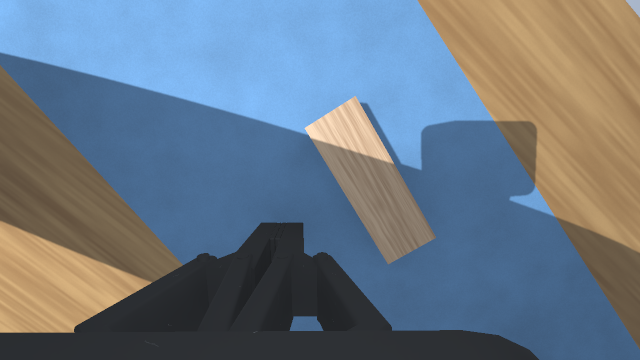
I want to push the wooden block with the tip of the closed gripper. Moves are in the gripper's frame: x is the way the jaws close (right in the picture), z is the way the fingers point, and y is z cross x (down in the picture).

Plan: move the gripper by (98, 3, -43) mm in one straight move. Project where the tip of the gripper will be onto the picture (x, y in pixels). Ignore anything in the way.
(508, 285)

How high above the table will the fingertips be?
56 mm

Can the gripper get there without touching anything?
Yes
